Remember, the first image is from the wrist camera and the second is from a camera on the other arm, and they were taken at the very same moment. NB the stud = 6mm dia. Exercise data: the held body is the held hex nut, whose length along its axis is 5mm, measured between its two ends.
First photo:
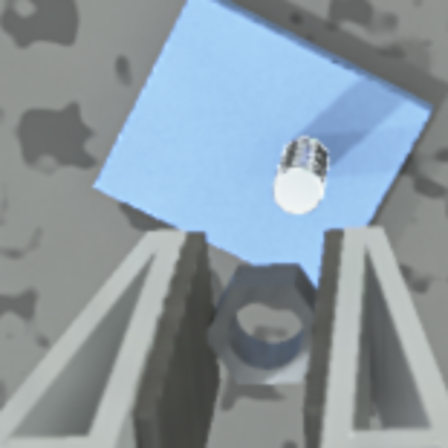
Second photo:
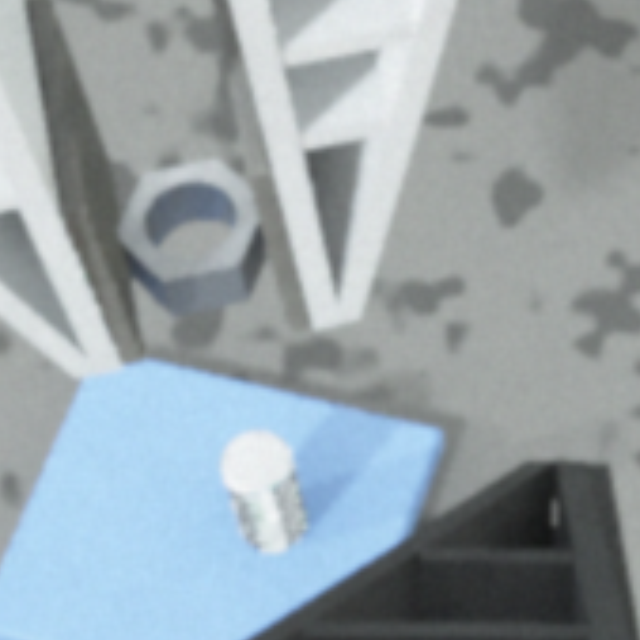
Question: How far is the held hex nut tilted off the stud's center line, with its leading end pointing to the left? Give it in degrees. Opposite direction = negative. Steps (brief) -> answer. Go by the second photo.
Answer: Leading end at [201, 258]
10 mm back along its center line: [179, 180]
If it were straight, that would be at [179, 180]
The difference has a component of 0.1 px to the right
At about 14.18 px/mm, that's 0.1 / 14.18 = 0.0 mm
Its back end leans asin(0.0 / 10) = 0° that way
So: 0
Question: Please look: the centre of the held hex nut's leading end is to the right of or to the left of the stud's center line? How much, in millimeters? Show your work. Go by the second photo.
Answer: Leading end at [201, 258], stud at [255, 460]
Gap along the axis ≈ 30.0 mm
Pushed straight on, it lands at [259, 458]
Its miss has a component of 4.2 px to the right
Scale that way ≈ 12.18 px/mm
Offset = 4.2 / 12.18 = 0.3 mm
So: Right, 0.3 mm
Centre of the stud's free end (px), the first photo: [297, 191]
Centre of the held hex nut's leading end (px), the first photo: [272, 309]
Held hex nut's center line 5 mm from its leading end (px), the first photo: [266, 335]
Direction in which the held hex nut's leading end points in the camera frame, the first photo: [-0.03, -0.27, 0.96]
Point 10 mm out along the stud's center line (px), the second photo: [237, 398]
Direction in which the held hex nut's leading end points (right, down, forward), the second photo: [0.02, 0.51, 0.86]
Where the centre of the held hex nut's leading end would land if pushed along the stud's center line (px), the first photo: [300, 191]
